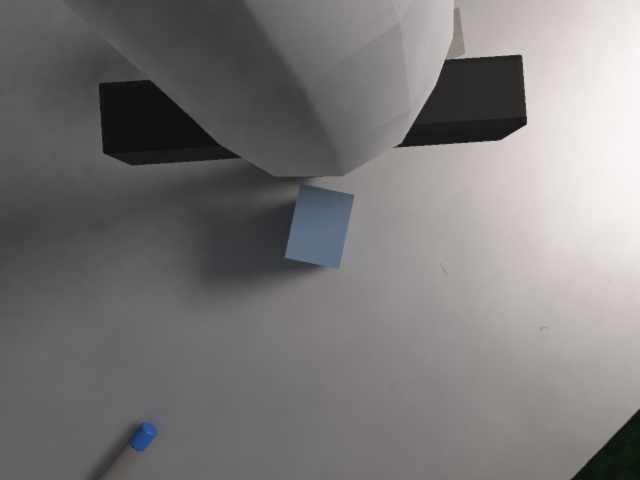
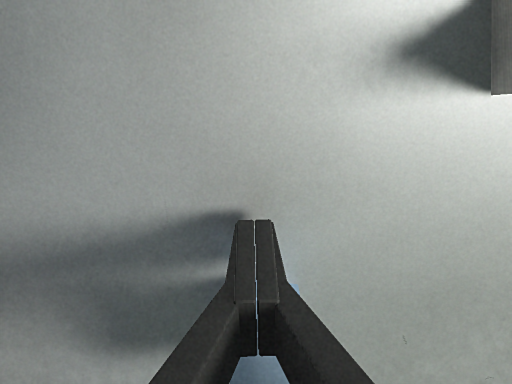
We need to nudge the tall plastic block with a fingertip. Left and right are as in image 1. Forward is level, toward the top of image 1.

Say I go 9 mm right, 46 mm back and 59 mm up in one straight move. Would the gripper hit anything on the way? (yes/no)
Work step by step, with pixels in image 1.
Path of the gripper's tip: (315, 157) to (333, 229)
Height above the table: 8 mm to 67 mm
After 18 mm, a finger hits the tall plastic block at (300, 183).
Answer: yes
